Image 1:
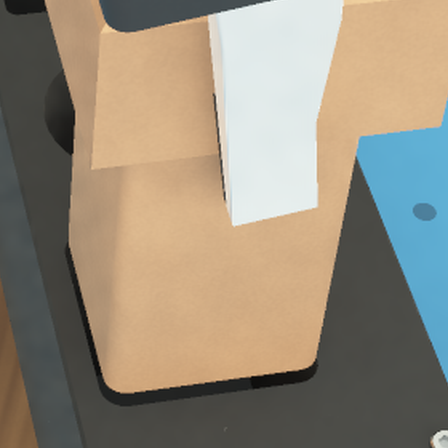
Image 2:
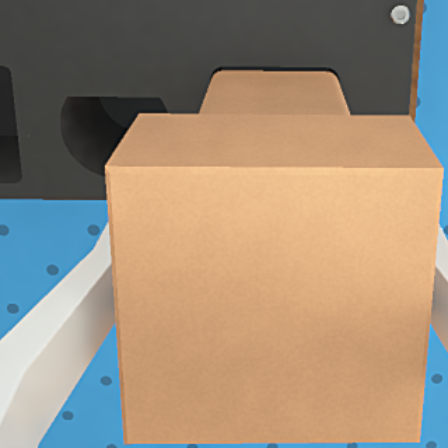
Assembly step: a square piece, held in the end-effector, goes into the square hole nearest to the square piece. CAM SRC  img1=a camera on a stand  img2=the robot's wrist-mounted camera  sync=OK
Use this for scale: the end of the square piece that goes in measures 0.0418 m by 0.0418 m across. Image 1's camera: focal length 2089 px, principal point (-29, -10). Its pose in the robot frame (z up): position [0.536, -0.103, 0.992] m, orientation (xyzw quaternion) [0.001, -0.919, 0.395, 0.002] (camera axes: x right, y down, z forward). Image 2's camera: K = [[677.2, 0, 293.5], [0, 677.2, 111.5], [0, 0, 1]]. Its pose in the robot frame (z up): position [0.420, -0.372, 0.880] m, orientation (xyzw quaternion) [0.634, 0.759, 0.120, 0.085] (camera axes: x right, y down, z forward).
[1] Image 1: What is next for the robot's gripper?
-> It's lined up and straight, so slide it straight in.
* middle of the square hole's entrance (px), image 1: (188, 305)
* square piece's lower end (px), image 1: (189, 294)
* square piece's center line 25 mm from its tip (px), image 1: (199, 212)
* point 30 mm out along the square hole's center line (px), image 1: (200, 206)
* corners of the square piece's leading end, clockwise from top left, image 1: (64, 227), (264, 201), (321, 366), (107, 395)
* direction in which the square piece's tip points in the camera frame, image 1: [0.00, 0.72, 0.69]
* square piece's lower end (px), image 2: (274, 131)
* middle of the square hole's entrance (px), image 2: (274, 128)
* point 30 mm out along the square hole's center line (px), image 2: (274, 160)
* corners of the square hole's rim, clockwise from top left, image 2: (209, 66), (340, 67), (335, 187), (212, 186)
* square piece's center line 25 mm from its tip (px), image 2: (274, 158)
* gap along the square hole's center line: 3.4 mm
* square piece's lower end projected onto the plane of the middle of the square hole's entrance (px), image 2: (274, 128)
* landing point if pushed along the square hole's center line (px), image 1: (187, 305)
